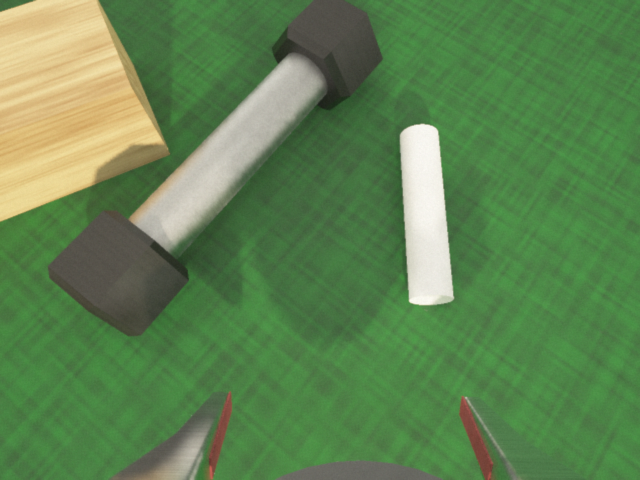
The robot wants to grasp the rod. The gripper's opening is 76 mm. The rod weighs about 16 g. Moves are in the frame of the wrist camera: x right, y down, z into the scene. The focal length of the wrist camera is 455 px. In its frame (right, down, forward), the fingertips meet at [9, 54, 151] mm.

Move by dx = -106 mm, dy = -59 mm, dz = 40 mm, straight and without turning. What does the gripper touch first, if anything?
The dumbbell
